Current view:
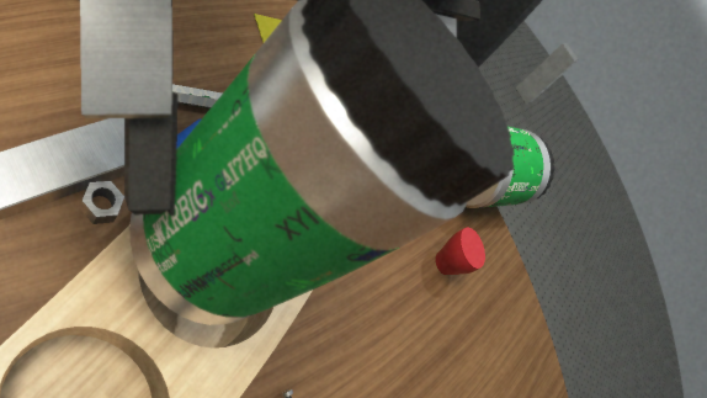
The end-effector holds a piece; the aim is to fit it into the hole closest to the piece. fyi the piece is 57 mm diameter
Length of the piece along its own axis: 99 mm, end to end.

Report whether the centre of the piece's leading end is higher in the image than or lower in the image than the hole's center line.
higher

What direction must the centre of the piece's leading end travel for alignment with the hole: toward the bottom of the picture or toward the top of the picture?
down

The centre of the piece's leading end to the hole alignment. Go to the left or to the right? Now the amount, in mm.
10.3 mm right

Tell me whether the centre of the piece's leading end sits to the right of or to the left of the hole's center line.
left

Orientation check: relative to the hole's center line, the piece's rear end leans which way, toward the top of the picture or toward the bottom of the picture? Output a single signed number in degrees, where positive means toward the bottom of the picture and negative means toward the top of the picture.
-1

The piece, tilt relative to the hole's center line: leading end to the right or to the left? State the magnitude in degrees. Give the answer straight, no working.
8 degrees left

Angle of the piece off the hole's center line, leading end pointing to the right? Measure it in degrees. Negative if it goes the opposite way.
-8

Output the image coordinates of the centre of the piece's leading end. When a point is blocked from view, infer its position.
[204, 244]

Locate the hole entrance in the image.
[212, 271]

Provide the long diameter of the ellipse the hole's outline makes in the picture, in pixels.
151

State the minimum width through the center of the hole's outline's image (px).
134

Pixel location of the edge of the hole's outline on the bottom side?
[218, 347]

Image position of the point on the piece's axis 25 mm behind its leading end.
[245, 214]

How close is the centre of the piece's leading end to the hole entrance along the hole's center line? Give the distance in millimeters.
18.1 mm

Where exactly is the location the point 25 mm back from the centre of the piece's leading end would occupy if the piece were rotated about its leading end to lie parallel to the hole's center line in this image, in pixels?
[235, 215]

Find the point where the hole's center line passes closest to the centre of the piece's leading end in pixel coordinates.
[232, 256]

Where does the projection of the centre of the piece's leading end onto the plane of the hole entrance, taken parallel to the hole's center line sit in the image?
[186, 260]
